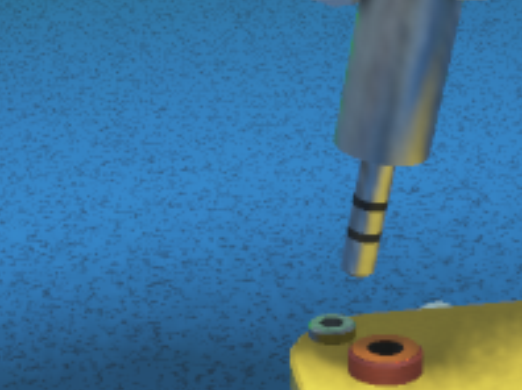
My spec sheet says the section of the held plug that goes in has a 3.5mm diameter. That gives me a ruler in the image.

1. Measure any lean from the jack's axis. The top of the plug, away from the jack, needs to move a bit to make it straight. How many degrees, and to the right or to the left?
11° to the left

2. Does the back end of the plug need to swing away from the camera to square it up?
Yes

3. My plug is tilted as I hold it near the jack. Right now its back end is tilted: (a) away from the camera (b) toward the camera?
b

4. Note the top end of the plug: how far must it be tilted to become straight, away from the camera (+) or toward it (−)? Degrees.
4°

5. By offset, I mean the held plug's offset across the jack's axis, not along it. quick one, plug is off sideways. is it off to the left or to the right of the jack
to the left
